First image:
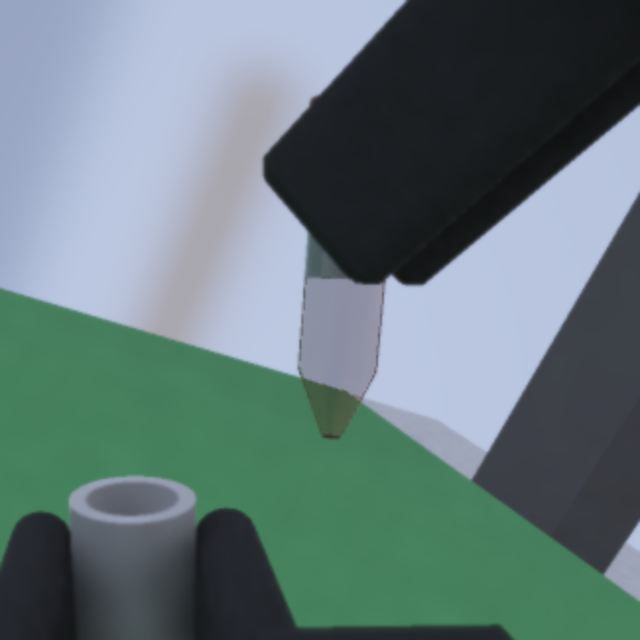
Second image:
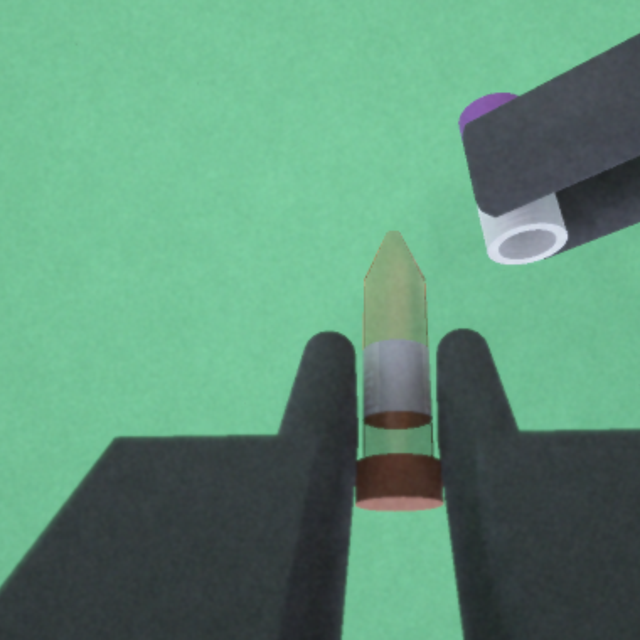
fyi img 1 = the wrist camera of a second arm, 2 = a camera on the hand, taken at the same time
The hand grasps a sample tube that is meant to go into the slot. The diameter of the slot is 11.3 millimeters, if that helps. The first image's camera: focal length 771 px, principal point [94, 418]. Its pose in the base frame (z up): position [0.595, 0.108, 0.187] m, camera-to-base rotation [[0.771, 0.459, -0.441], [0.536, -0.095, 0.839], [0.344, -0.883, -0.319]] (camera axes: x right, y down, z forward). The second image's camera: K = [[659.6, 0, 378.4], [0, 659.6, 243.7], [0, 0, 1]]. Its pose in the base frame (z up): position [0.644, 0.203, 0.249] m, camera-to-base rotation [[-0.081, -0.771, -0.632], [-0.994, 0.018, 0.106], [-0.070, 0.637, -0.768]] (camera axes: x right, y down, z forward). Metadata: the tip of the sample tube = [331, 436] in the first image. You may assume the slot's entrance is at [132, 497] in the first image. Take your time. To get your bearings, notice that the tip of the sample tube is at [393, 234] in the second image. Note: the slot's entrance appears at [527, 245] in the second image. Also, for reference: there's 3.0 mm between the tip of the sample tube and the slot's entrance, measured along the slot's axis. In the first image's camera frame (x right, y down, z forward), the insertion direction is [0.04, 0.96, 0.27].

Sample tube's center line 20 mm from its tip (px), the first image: [343, 286]
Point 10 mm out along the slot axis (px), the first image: [130, 418]
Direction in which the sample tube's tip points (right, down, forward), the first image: [-0.03, 0.98, 0.18]
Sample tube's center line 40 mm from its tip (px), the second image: [398, 481]
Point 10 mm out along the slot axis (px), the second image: [539, 291]
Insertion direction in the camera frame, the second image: [-0.12, -0.86, 0.50]
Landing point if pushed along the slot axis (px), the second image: [391, 219]
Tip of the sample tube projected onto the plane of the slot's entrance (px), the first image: [330, 458]
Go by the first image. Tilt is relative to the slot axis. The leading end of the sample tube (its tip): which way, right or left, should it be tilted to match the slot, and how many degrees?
Right, 3°
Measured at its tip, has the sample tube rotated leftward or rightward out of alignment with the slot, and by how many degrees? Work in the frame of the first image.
Leftward, 3°
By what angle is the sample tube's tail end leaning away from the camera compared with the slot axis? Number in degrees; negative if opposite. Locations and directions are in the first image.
6
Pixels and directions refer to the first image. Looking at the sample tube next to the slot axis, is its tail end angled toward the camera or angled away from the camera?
Away
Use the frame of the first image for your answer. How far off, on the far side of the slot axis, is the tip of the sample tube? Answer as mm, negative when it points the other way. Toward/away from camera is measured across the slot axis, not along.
16.9
